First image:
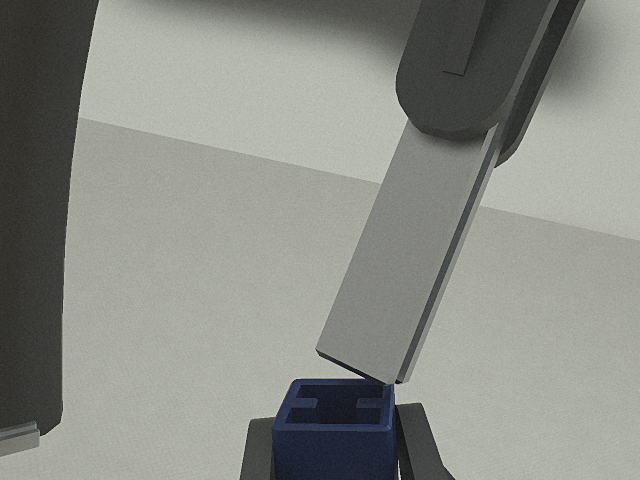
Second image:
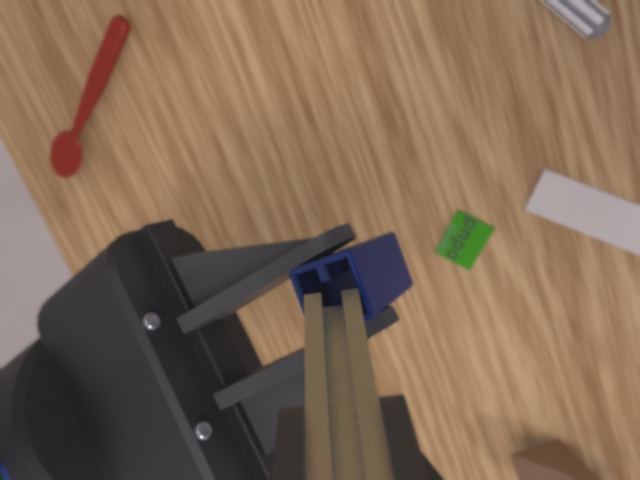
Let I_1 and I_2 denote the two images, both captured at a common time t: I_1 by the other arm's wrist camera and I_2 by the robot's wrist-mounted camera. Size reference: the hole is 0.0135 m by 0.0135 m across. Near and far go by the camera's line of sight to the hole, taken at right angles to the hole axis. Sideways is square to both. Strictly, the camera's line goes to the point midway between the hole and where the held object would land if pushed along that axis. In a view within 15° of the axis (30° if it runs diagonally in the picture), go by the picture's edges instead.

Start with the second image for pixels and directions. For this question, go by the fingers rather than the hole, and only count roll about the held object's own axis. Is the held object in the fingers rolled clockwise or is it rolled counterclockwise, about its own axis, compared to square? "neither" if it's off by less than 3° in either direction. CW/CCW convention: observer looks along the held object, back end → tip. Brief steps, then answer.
Across its tip, its midline runs from (310, 315) to (356, 310)
Square in the fingers, that would run from (310, 315) to (356, 310)
So it's rolled about 0°
Final answer: neither
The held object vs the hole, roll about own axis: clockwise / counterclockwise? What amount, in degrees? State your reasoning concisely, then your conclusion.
Across its tip, its midline runs from (310, 315) to (356, 310)
Matched to the hole, that would run from (312, 321) to (354, 304)
So it's rolled about 18° clockwise
Final answer: Clockwise, 18°
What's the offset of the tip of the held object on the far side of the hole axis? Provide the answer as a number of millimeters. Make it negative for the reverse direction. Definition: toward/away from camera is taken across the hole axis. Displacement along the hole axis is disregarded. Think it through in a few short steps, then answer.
The second image: tip at (333, 313), hole at (329, 294)
The first image: tip at (361, 370), hole at (336, 400)
Let g be the gap along the axis, d the offset away from the second image's camera, and s the offset downward in the second image
s ≈ 4.1 mm
In the second image it looks 1.3 mm out along the axis: 0.41 g + 0.91 d - 0.03 s = 1.3
In the first image it looks 4.1 mm out along the axis: 0.9 g - 0.43 d + 0.03 s = 4.1
Solving: g = 4.3 mm, d = -0.4 mm
Final answer: -0.4
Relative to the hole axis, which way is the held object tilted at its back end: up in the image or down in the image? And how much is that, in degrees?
Down, 27°
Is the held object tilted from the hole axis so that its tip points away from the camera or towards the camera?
Away
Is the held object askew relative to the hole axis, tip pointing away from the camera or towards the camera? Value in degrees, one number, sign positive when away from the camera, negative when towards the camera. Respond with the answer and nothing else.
11
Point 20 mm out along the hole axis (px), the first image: (327, 271)
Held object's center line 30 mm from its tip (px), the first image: (435, 186)
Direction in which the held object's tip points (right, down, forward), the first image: [-0.38, 0.93, -0.03]
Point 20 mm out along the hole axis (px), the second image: (293, 314)
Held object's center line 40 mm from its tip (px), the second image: (346, 441)
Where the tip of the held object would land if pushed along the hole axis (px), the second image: (340, 308)
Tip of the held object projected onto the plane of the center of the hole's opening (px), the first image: (363, 397)
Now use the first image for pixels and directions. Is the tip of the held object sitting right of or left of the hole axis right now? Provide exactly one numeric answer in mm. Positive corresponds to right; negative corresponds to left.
4.0
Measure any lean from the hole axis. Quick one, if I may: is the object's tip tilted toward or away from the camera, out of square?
Toward
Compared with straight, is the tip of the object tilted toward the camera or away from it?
The tip is tilted 13° toward the camera.
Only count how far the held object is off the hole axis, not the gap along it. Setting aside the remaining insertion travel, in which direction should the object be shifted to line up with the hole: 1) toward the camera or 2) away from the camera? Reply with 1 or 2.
1
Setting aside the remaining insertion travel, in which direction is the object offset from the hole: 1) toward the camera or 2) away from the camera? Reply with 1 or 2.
2
